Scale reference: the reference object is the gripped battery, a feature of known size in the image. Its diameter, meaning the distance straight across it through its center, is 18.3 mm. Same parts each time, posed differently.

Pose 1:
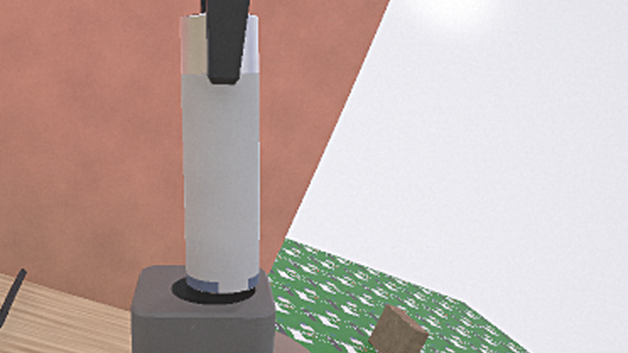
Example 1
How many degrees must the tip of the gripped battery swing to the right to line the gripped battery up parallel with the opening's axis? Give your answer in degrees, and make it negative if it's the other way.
-2
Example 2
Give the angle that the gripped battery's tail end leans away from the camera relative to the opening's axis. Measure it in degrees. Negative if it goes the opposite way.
2
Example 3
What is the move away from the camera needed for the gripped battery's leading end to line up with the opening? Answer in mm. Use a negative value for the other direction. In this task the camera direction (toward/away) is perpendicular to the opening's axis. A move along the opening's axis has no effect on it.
-1
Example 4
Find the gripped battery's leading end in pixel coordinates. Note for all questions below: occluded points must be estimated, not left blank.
[222, 281]
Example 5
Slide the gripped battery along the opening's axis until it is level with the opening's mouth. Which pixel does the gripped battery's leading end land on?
[222, 287]

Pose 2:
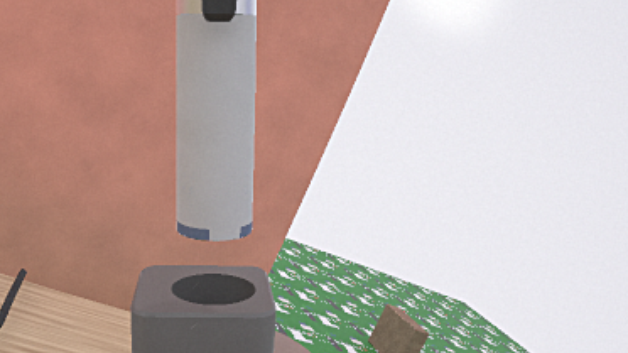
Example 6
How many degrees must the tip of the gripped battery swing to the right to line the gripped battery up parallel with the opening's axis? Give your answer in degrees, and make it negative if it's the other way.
0
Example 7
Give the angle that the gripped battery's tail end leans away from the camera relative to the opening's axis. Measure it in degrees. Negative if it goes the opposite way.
0
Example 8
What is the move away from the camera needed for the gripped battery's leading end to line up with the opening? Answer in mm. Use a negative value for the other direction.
0
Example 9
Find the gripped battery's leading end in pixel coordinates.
[214, 230]
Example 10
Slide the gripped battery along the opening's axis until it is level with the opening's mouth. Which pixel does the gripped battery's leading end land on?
[213, 288]
